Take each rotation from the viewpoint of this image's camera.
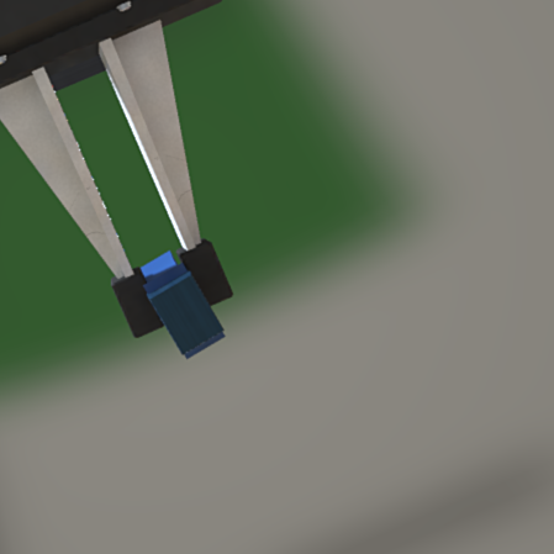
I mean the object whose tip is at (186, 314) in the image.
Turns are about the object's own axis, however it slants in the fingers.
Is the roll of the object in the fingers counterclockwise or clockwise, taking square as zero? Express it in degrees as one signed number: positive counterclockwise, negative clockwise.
7
